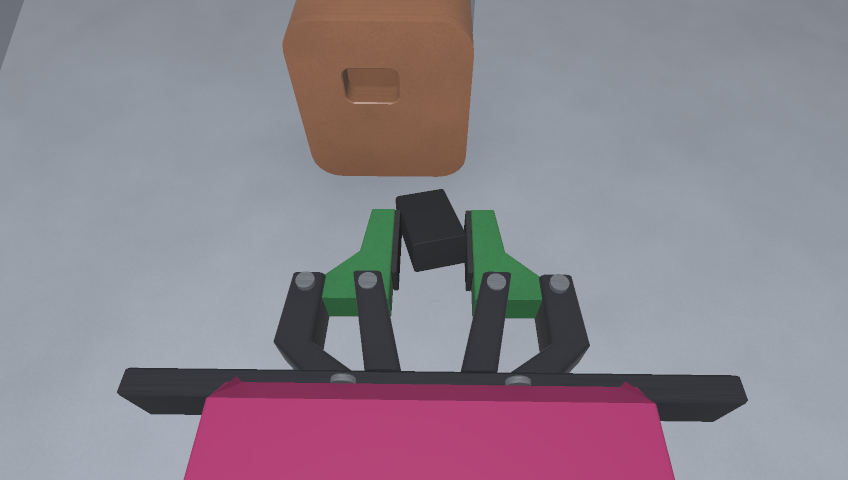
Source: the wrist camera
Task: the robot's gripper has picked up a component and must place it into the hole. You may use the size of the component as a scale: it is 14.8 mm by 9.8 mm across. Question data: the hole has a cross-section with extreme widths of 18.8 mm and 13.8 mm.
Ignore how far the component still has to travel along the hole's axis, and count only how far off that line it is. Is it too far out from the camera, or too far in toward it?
Too far out from the camera, 4 mm.
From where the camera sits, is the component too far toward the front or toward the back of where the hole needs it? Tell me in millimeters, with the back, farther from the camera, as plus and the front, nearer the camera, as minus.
+4 mm
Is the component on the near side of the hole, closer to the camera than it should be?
No
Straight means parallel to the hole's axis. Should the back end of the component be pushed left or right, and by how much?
Left, 13°
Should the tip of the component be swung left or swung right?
It should be swung right.
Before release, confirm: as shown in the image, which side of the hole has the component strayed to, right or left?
Right
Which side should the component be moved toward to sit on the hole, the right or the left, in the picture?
left
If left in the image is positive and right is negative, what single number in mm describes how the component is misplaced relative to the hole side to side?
-19 mm
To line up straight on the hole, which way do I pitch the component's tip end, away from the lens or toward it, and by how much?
Toward the lens, 17°
